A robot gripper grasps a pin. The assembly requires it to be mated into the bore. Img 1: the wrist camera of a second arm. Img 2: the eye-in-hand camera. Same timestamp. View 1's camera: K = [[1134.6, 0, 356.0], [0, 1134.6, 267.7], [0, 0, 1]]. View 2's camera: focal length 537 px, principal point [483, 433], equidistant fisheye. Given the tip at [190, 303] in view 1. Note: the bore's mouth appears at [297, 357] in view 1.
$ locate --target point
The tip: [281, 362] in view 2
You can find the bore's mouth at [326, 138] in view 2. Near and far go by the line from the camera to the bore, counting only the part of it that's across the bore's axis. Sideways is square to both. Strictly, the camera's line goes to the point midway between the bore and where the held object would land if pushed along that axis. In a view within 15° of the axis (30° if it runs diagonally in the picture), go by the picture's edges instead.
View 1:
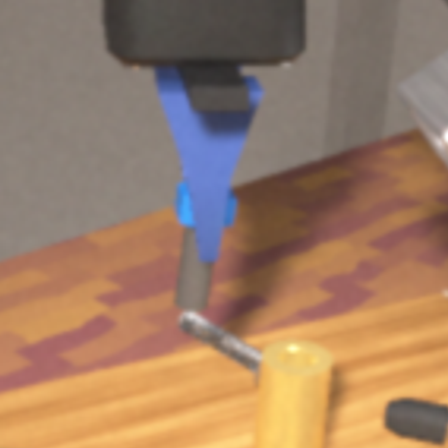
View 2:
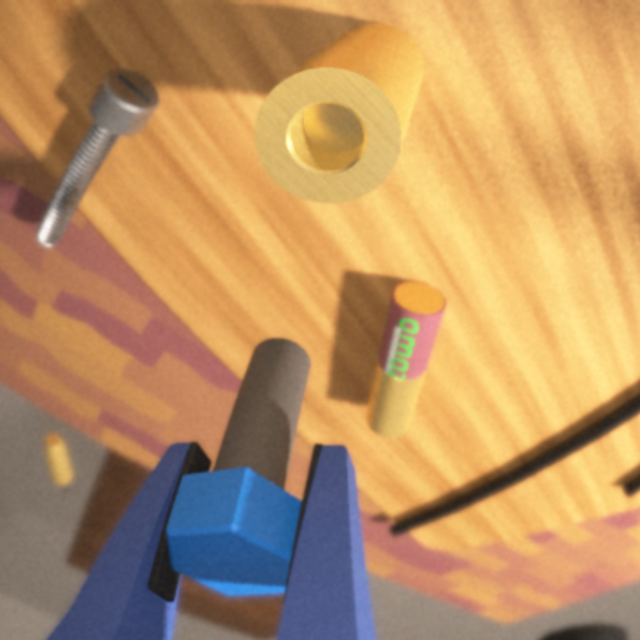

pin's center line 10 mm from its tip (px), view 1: [195, 273]
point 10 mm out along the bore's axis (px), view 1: [300, 326]
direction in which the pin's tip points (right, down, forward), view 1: [-0.19, 0.88, 0.44]
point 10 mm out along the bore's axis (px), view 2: [308, 166]
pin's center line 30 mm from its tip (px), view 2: [238, 523]
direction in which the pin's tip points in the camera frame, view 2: [-0.08, -0.73, 0.68]
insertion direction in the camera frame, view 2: [-0.03, -0.78, 0.63]
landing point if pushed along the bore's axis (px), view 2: [297, 313]
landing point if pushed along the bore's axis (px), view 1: [188, 340]

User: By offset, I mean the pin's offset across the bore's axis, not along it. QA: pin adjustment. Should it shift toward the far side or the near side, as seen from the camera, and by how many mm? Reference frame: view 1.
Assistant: Near side, 5.6 mm

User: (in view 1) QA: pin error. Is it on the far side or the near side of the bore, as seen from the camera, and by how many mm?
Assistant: Far side, 5.6 mm

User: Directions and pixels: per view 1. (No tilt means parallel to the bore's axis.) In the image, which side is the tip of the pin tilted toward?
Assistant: Left

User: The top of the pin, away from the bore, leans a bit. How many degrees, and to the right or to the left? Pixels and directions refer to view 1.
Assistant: 5° to the right

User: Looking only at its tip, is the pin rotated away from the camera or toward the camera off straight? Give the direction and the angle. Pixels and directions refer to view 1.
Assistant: Away from the camera, 2°

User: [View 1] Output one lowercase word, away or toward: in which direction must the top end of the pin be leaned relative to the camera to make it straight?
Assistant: away

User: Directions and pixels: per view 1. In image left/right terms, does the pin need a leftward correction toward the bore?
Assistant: No

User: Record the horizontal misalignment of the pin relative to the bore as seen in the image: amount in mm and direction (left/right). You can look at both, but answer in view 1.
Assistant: 31.9 mm left
